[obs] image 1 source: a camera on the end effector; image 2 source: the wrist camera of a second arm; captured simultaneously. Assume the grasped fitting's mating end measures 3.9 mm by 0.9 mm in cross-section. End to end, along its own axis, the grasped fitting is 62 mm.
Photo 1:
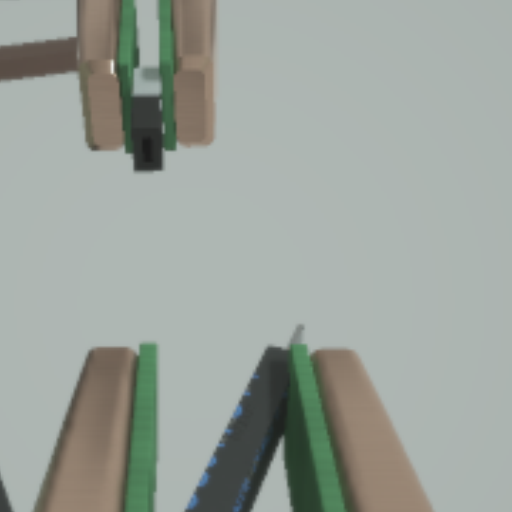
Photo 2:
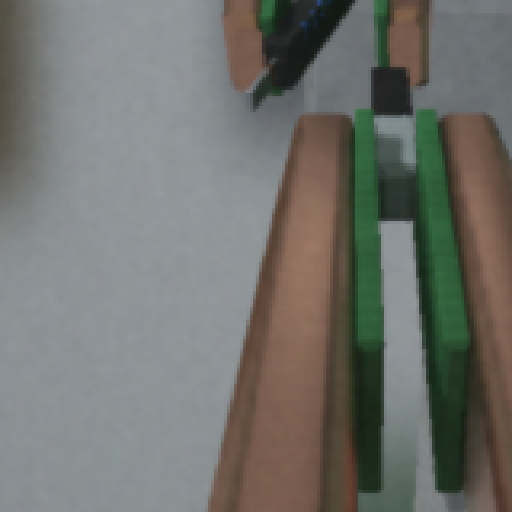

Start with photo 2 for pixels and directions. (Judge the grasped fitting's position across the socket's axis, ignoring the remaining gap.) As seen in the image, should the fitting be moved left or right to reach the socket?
Right
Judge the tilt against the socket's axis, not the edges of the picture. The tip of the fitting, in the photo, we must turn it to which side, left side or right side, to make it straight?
right
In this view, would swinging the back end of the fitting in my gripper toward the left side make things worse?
No
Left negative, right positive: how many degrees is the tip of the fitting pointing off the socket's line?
-20°
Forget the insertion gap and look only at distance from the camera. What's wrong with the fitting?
Too far from the camera.
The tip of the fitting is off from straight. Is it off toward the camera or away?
away
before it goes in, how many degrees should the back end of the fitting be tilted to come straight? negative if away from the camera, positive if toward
-9°
